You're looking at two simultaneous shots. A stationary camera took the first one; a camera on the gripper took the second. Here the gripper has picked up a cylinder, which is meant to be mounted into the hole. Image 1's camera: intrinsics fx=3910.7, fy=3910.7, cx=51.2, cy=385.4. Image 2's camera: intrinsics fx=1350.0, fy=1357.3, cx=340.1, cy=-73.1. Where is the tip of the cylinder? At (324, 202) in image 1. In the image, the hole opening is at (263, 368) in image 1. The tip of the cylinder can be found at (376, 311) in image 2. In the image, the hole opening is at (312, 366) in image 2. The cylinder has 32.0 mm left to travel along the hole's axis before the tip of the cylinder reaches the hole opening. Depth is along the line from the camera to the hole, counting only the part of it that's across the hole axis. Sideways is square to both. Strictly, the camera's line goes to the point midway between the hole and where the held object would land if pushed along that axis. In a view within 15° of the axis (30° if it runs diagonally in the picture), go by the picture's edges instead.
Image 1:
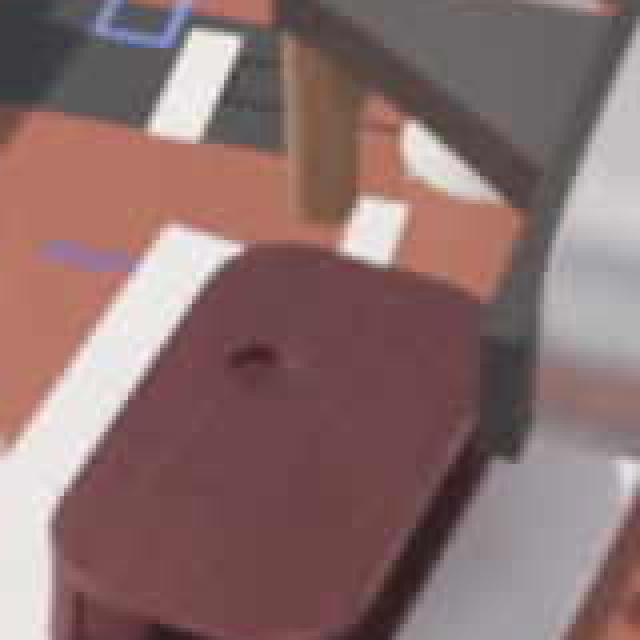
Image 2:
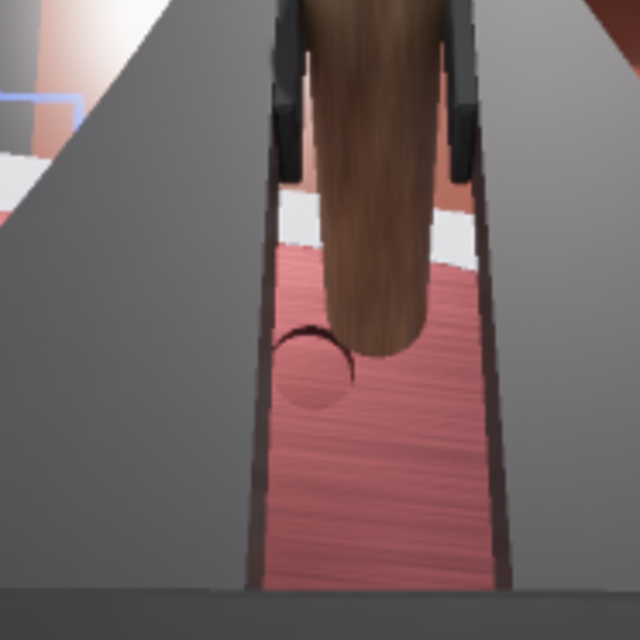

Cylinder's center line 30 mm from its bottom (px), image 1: (321, 56)
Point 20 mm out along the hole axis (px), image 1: (269, 265)
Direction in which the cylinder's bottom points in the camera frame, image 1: [0.07, 0.63, 0.77]
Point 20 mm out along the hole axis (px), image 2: (337, 296)
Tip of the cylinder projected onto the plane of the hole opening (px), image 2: (329, 424)
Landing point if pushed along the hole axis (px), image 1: (313, 371)

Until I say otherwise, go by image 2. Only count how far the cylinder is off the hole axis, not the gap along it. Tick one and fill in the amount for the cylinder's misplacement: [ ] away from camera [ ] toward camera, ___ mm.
Toward camera, 5.8 mm

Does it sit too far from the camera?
No.

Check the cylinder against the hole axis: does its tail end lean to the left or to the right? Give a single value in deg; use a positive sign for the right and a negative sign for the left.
-9.9

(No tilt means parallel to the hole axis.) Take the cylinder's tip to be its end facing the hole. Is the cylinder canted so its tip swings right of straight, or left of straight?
Right
